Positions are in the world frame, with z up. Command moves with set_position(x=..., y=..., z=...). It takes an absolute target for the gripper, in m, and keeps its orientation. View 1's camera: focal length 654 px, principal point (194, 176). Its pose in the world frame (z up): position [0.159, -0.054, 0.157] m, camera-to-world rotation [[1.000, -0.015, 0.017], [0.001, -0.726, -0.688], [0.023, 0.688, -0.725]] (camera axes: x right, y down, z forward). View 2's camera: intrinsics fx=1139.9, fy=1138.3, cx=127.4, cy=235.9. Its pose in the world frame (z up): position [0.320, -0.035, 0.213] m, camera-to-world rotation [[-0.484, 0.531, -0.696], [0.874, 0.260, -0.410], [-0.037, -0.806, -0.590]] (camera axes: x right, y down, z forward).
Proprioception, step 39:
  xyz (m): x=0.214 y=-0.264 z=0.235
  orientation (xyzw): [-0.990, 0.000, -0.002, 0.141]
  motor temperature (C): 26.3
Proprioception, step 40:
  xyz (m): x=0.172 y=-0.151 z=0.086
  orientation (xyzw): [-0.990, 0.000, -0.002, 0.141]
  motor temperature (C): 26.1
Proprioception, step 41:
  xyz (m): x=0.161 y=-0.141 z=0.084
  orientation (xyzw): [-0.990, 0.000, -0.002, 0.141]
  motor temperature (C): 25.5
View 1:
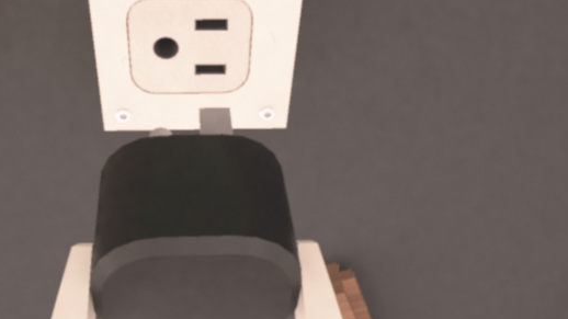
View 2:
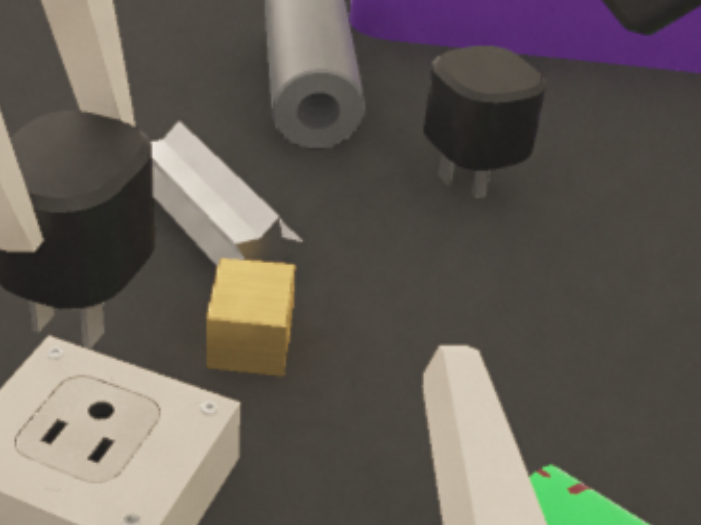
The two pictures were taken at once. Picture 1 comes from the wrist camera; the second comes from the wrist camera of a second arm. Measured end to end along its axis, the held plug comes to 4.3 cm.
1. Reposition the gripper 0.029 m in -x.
set_position(x=0.132, y=-0.141, z=0.084)
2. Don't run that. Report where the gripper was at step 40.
x=0.172 y=-0.151 z=0.086
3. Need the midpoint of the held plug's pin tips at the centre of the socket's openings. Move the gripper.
set_position(x=0.162, y=-0.141, z=0.051)
